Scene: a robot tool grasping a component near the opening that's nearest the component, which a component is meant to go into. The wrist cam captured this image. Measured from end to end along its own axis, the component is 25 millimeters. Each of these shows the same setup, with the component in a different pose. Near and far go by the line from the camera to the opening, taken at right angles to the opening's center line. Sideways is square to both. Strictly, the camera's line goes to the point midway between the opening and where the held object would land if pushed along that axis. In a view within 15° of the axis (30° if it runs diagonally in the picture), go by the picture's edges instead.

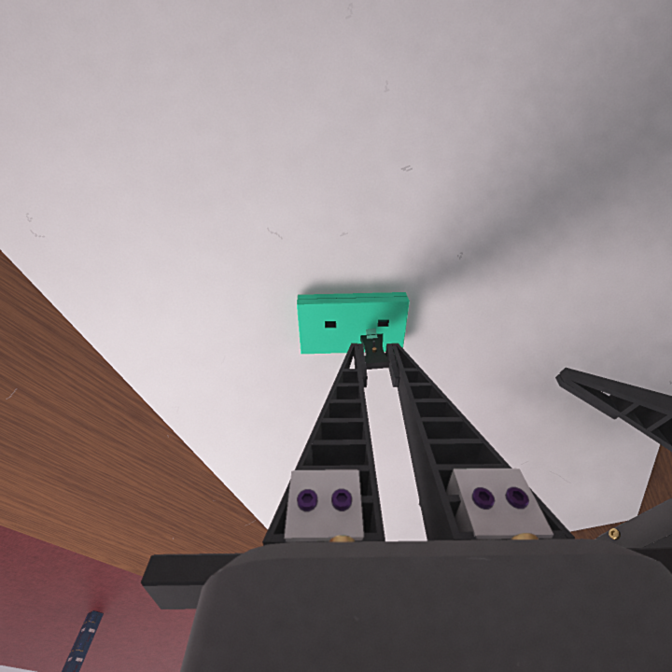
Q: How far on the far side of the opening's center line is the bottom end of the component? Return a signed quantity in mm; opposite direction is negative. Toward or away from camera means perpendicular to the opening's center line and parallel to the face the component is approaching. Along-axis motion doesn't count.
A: 2.2
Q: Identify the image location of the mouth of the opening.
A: [383, 323]
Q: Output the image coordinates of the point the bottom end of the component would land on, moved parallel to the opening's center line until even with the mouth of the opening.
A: [370, 330]
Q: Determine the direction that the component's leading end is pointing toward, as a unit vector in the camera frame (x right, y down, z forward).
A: [-0.01, -0.57, 0.82]

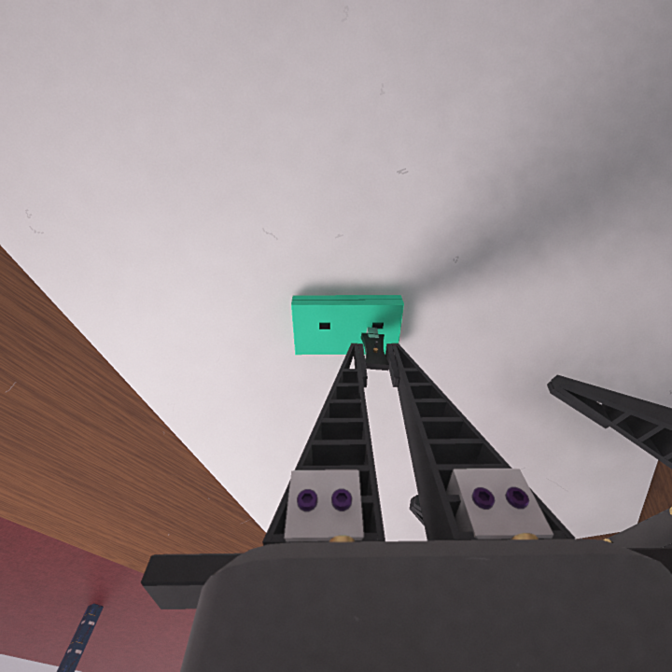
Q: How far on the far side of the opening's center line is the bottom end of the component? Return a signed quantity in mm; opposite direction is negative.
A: 1.6
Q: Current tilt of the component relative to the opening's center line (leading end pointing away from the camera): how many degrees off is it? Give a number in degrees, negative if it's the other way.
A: -3.1
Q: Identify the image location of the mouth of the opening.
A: [377, 325]
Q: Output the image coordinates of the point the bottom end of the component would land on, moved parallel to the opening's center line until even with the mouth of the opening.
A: [371, 329]
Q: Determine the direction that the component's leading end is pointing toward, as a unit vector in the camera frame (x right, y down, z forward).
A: [0.00, -0.61, 0.79]

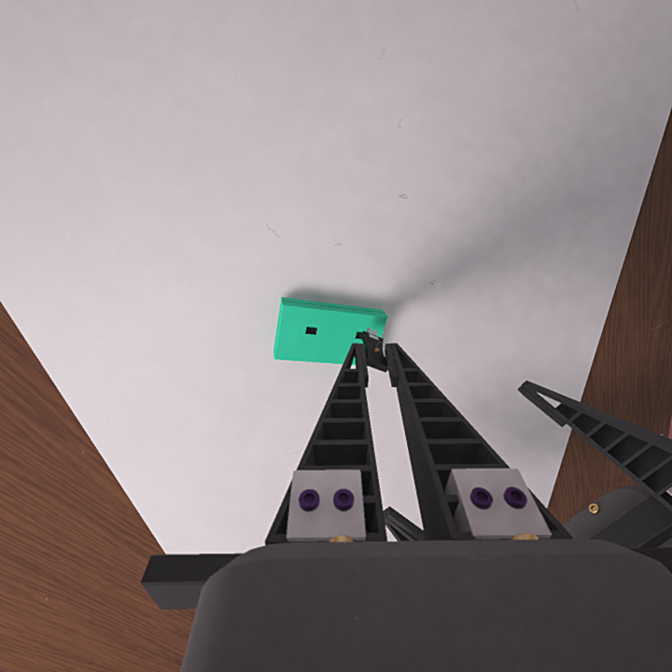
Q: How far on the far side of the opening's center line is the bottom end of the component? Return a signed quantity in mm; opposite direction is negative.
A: -1.8
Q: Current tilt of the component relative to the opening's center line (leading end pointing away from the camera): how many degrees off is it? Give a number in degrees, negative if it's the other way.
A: 0.0
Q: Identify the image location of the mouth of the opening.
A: [360, 335]
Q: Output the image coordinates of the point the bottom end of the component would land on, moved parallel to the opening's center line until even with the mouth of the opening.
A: [368, 327]
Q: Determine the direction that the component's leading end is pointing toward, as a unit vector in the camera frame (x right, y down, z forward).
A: [-0.01, -0.57, 0.82]

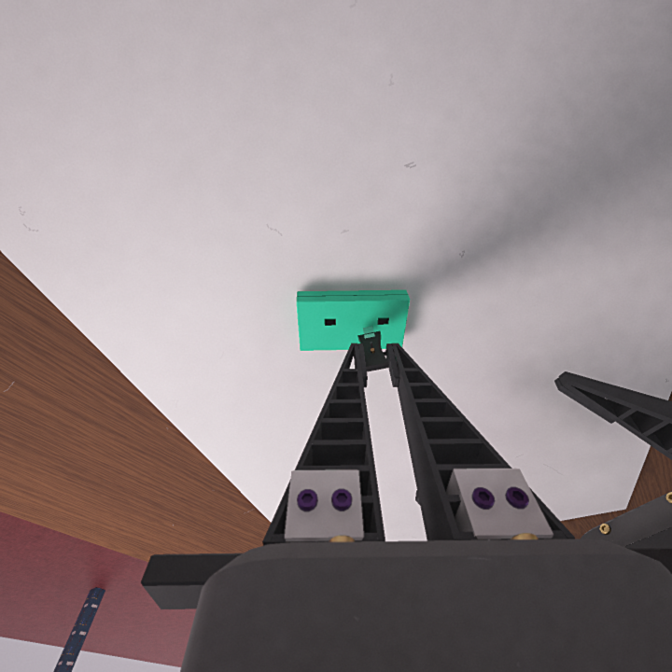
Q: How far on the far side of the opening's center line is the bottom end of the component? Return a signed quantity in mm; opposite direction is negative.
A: 2.0
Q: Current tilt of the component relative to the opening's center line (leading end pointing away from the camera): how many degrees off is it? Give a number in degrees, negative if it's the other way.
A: -2.9
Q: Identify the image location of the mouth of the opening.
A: [383, 321]
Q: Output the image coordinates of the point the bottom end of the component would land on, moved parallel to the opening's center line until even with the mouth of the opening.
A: [367, 328]
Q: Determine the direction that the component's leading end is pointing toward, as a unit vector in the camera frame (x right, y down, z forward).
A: [-0.06, -0.64, 0.77]

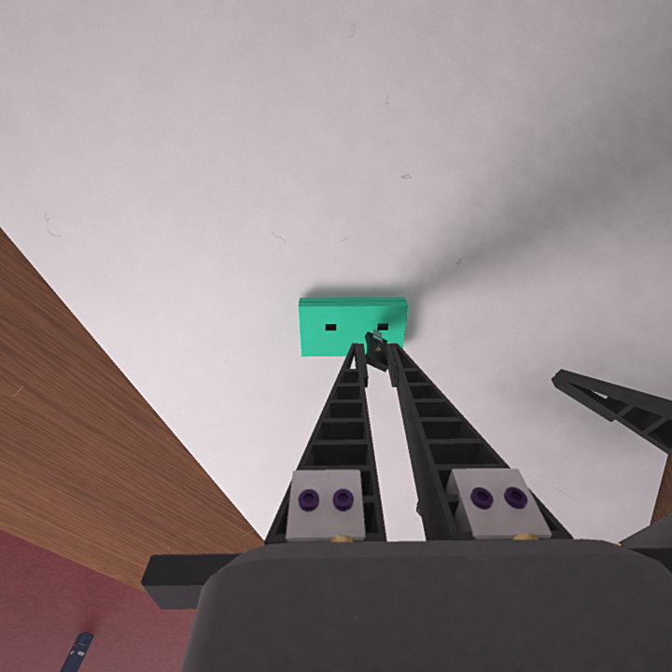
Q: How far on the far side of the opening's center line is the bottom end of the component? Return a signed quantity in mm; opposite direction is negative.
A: 1.0
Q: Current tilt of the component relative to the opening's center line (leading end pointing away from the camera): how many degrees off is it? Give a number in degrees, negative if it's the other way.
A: 2.5
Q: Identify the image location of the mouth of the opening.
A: [382, 327]
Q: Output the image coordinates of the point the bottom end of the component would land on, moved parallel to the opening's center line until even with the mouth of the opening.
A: [375, 330]
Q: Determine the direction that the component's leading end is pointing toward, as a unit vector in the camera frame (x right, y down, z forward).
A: [0.10, -0.51, 0.85]

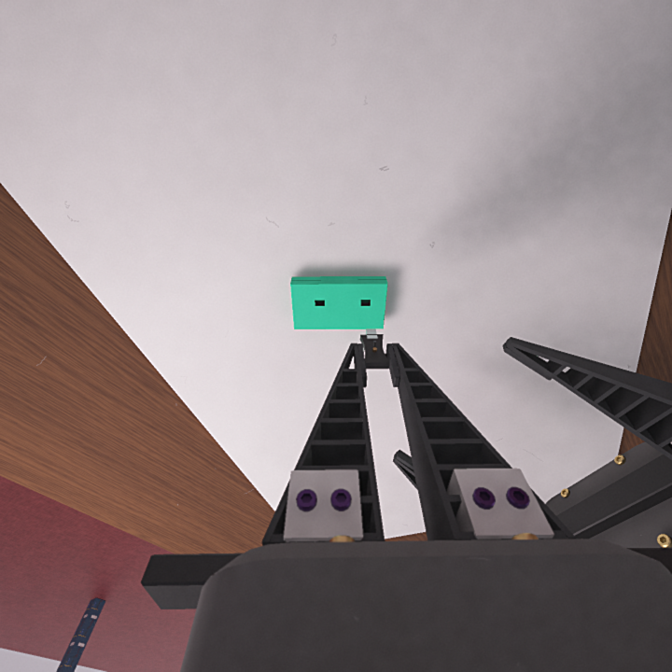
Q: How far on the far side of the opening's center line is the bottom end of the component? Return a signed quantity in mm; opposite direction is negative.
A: 0.0
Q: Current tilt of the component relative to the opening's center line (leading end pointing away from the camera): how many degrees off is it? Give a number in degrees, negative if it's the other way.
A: 0.0
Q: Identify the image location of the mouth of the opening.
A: [365, 302]
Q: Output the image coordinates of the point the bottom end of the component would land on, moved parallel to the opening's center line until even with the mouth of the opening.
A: [365, 302]
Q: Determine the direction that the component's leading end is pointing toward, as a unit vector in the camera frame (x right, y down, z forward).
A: [-0.01, -0.57, 0.82]

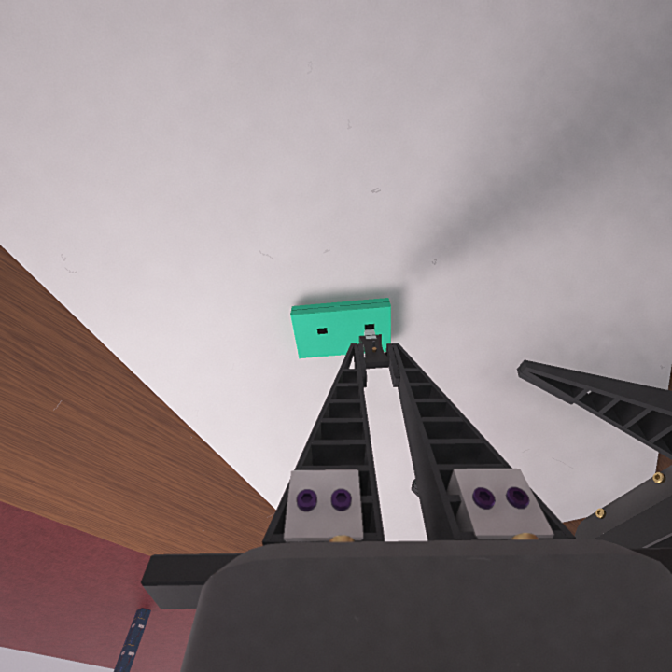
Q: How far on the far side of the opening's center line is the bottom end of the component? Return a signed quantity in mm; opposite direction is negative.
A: -6.8
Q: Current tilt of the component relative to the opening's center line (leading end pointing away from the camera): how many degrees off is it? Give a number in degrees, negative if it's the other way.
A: 1.7
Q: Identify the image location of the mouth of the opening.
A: [369, 327]
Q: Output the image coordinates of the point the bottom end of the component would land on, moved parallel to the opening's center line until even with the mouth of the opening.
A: [366, 316]
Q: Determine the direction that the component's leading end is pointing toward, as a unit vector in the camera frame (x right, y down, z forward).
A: [-0.05, -0.54, 0.84]

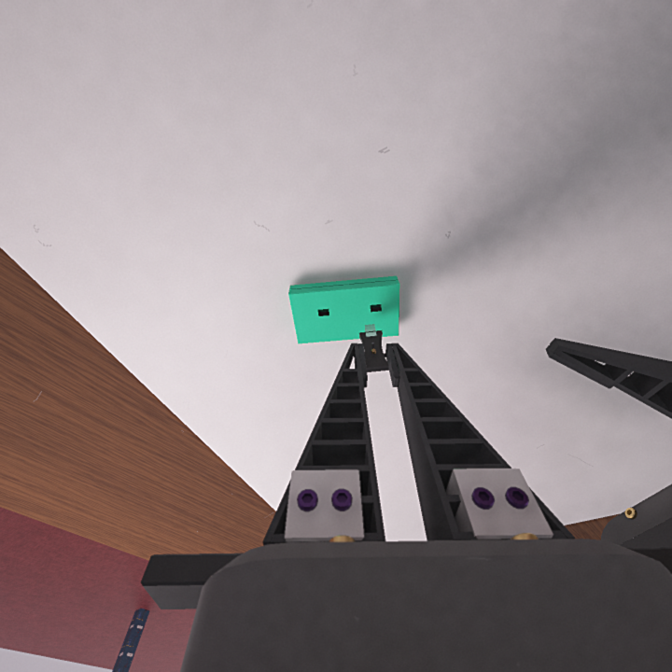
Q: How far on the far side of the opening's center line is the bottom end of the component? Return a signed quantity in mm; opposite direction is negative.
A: 5.6
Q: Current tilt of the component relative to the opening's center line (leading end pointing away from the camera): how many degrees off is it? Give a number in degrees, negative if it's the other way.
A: -11.4
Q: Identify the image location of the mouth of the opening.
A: [375, 308]
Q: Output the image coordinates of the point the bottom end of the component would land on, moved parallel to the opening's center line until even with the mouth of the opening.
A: [368, 319]
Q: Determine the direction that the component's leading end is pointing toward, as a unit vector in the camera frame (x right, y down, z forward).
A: [-0.04, -0.72, 0.69]
